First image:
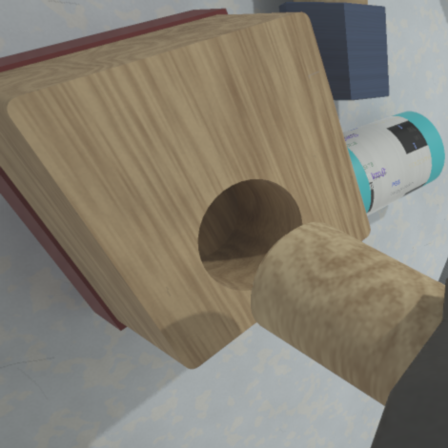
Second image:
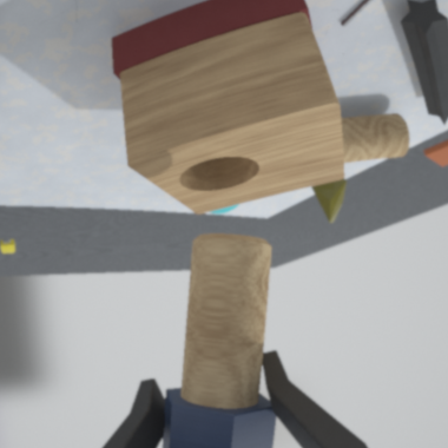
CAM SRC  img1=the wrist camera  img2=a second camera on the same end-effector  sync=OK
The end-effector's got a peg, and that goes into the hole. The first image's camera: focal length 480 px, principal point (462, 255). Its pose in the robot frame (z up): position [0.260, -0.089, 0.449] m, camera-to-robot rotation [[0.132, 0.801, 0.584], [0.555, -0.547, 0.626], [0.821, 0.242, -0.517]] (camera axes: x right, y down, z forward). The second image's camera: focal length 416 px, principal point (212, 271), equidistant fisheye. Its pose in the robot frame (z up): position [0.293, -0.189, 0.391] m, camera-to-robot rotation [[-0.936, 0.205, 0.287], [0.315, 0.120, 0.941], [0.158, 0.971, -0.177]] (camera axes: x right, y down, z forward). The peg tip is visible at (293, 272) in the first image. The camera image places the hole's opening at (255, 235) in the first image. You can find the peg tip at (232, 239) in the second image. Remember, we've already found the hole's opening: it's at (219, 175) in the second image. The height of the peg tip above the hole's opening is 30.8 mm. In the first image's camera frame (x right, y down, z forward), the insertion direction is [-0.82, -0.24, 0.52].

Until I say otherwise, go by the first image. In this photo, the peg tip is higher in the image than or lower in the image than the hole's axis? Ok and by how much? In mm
lower, 5.6 mm
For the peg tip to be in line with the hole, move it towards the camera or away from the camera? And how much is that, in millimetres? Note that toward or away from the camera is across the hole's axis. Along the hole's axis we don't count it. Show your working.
The first image: tip at (293, 272), hole at (255, 235)
The second image: tip at (232, 239), hole at (219, 175)
Let g be the gap along the axis, d the offset away from the first image's camera, and s the offset downward in the first image
s ≈ 5.6 mm
In the first image it looks 11.6 mm out along the axis: 0.59 g + 0.81 d - 0.02 s = 11.6
In the second image it looks 24.6 mm out along the axis: 0.92 g + 0.31 d - 0.24 s = 24.6
Solving: g = 30.9 mm, d = -8.1 mm
Answer: away, 8.1 mm
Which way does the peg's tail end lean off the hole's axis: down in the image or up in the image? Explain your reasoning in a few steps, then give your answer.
Tip at (293, 272)
30 mm back along its center line: (389, 328)
If it were straight, that would be at (380, 308)
The difference has a component of 17.0 px down in the image
At about 4.5 px/mm, that's 17.0 / 4.5 = 3.8 mm
Its tail end leans asin(3.8 / 30) = 7° that way, so its tip points up in the image
Answer: down
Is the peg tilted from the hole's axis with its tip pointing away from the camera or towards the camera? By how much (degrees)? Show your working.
Tip at (293, 272)
30 mm back along its center line: (389, 328)
If it were straight, that would be at (380, 308)
The difference has a component of 19.2 px away from the camera
At about 2.7 px/mm, that's 19.2 / 2.7 = 7.1 mm
Its tail end leans asin(7.1 / 30) = 14° that way, so its tip points towards the camera
Answer: towards, 14°
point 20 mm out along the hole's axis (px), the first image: (298, 251)
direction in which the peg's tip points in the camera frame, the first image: [-0.85, -0.42, 0.32]
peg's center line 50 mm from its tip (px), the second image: (222, 370)
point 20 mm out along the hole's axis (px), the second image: (227, 219)
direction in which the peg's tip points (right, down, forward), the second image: [0.08, -1.00, 0.05]
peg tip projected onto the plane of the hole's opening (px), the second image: (219, 165)
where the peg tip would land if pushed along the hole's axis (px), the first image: (224, 244)
